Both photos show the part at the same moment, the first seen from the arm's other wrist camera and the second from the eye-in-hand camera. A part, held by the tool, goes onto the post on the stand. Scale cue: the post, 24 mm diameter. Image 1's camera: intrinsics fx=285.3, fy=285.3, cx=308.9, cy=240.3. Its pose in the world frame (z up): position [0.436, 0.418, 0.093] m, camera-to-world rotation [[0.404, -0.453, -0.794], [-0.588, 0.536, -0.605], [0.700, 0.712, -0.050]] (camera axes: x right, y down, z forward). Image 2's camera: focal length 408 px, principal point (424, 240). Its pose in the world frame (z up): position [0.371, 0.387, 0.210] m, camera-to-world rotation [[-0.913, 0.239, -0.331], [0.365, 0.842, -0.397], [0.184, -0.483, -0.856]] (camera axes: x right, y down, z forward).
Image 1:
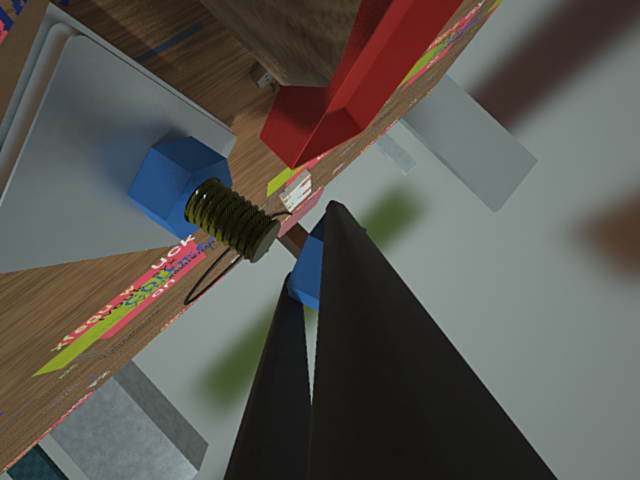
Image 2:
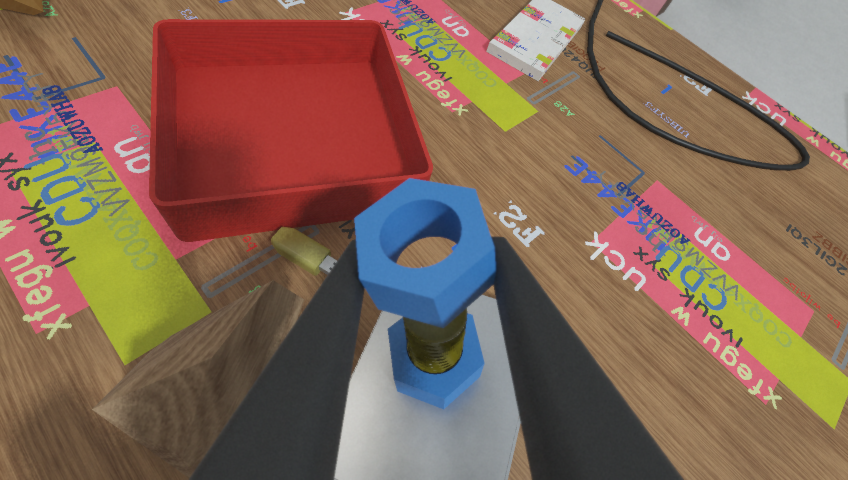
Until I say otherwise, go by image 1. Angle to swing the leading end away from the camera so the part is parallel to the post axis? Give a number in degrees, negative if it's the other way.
-4.3
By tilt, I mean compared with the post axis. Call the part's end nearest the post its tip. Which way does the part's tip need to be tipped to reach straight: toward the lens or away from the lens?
Toward the lens, by 4.3°.
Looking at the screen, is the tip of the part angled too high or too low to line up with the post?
Too low
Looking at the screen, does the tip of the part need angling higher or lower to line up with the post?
Higher
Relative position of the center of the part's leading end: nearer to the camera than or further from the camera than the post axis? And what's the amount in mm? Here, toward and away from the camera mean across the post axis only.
6.0 mm further
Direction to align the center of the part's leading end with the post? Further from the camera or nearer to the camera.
Nearer
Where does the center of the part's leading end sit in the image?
(306, 254)
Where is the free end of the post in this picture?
(267, 242)
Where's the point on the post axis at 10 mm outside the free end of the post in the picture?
(285, 255)
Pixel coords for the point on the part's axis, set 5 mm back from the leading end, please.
(316, 258)
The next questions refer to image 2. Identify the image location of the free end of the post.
(435, 311)
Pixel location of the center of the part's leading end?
(430, 267)
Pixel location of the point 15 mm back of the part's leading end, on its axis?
(423, 242)
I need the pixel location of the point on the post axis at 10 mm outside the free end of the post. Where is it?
(435, 298)
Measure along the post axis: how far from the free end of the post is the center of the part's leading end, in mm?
17.3 mm
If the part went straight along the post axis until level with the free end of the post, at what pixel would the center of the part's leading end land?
(431, 290)
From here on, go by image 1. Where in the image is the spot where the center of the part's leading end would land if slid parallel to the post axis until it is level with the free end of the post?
(276, 234)
